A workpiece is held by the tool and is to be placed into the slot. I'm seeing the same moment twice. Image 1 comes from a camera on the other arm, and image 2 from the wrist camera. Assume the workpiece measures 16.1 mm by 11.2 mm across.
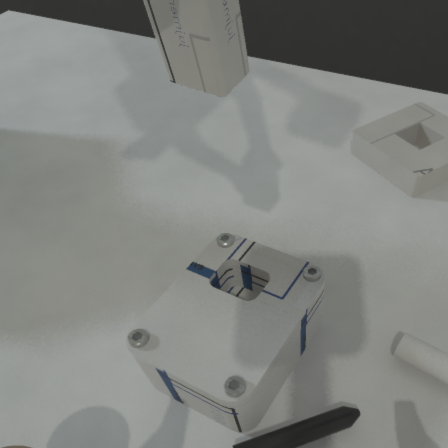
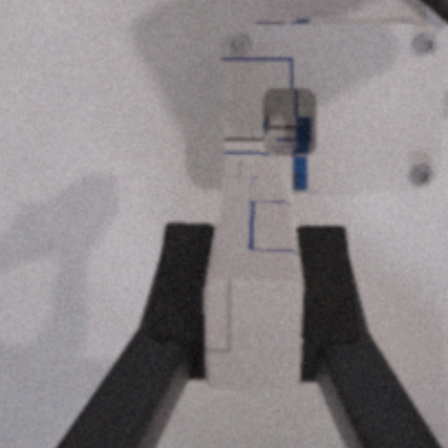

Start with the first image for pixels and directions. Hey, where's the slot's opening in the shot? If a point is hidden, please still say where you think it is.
(239, 279)
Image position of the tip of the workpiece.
(209, 77)
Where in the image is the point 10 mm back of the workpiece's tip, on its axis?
(197, 25)
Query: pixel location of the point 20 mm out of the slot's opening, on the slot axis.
(232, 237)
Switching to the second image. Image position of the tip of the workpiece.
(256, 199)
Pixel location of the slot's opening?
(289, 122)
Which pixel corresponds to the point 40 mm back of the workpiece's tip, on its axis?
(254, 309)
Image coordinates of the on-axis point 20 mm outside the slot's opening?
(282, 140)
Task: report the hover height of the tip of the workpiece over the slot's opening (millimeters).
67.3 mm
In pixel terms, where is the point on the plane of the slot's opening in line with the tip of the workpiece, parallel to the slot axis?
(288, 117)
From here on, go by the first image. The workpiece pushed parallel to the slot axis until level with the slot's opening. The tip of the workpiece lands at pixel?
(243, 280)
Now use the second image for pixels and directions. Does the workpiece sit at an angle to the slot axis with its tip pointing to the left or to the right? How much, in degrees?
left, 8°
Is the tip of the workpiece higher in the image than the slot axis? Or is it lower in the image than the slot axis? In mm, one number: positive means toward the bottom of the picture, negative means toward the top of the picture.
-1.6
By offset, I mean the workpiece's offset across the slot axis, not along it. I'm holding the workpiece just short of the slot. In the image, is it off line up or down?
up
